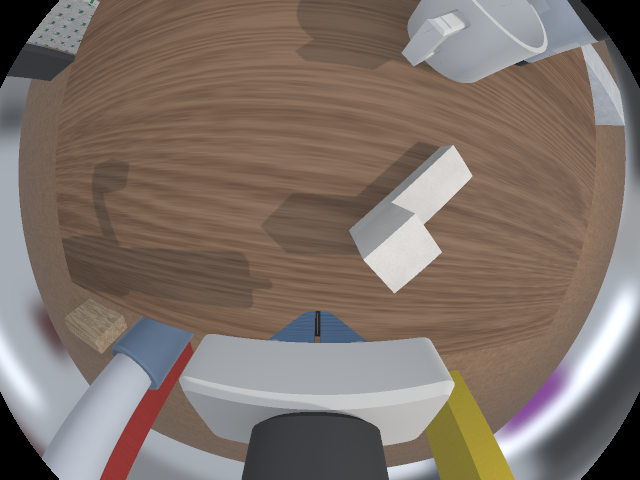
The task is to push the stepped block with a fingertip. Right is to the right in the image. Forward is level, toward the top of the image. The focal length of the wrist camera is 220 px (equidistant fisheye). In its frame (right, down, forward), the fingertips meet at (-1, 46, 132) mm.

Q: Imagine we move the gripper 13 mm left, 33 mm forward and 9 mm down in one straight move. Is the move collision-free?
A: Yes.

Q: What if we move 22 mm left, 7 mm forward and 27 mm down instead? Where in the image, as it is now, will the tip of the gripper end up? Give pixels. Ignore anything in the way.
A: (287, 283)

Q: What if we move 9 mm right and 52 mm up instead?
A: (337, 381)

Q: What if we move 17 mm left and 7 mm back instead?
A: (291, 322)

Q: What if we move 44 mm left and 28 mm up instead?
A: (237, 339)

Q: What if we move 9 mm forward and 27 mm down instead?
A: (318, 281)
